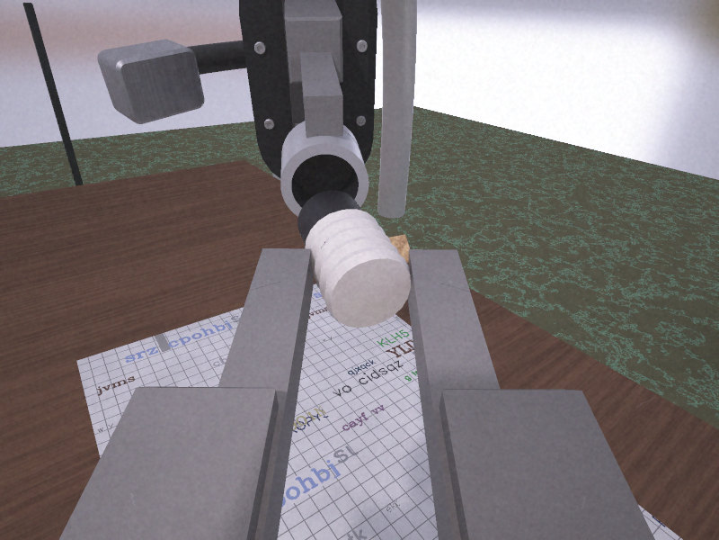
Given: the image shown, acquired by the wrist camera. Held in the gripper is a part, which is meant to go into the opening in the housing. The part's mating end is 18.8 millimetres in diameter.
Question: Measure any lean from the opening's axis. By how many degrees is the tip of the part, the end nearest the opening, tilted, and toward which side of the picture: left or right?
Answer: 12° to the left
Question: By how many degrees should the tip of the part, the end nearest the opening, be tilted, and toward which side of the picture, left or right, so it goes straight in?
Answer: 12° to the right
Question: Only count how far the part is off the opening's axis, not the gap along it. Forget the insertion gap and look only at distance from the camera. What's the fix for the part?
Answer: Move it toward the camera.
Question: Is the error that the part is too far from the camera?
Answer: Yes
